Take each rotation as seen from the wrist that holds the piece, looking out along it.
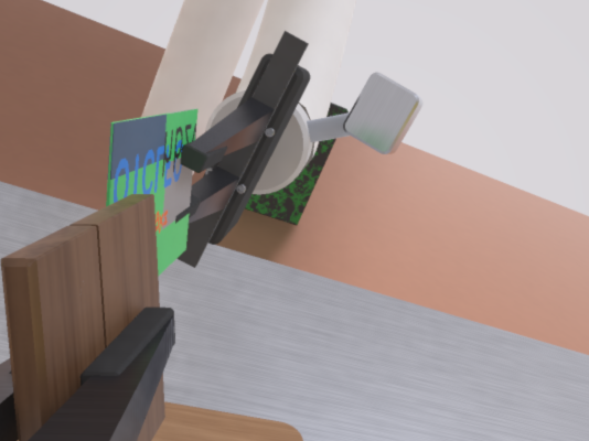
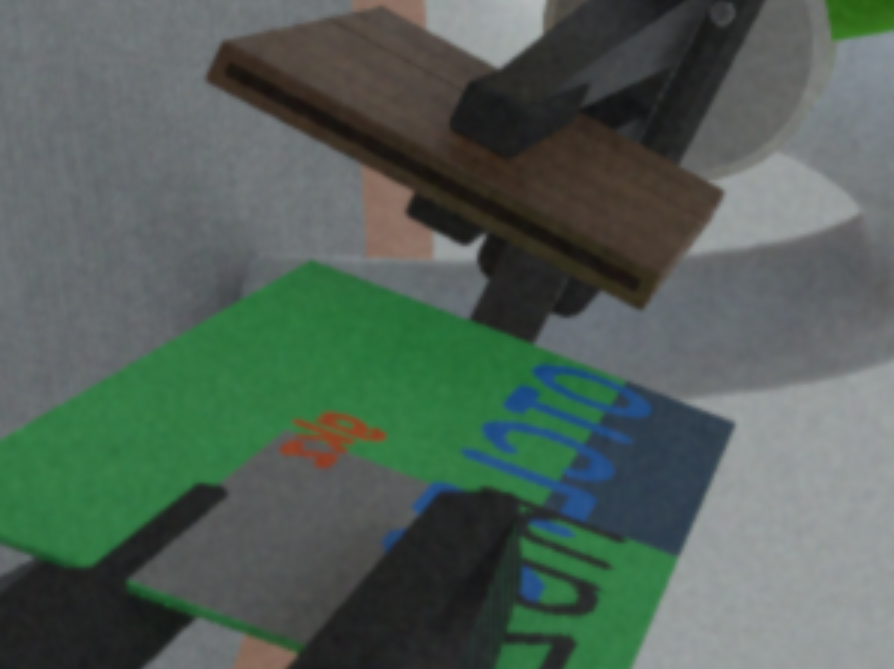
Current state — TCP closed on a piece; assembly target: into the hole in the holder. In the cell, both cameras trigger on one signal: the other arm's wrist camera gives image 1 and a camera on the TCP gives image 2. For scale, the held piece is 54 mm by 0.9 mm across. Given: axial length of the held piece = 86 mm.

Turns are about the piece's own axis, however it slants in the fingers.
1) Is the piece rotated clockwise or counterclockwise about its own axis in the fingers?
clockwise

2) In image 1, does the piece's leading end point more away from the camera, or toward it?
toward

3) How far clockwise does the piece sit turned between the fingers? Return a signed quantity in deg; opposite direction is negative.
20
